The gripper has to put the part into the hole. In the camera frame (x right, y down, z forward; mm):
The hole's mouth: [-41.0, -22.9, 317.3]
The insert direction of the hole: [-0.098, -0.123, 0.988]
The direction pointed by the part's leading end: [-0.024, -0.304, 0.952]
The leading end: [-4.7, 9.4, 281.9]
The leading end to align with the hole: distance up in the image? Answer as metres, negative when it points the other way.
0.0277
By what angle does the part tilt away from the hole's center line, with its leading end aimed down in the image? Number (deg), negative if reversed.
-10.6
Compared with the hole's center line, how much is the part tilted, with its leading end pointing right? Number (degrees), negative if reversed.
4.1
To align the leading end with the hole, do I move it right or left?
left
